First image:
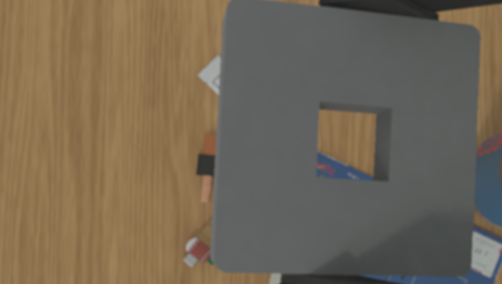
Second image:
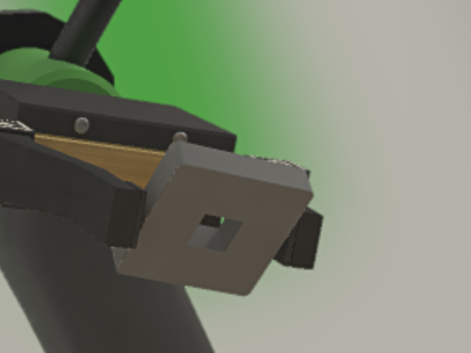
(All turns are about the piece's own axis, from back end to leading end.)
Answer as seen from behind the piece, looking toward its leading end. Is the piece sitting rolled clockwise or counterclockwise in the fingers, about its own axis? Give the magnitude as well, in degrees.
Counterclockwise, 5 degrees

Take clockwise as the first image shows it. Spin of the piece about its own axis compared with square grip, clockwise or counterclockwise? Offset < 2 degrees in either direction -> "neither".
Counterclockwise

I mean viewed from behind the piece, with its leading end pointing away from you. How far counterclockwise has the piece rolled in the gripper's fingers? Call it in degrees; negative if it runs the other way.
5

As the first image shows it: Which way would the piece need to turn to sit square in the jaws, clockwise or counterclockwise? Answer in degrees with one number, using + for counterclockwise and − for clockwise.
-5
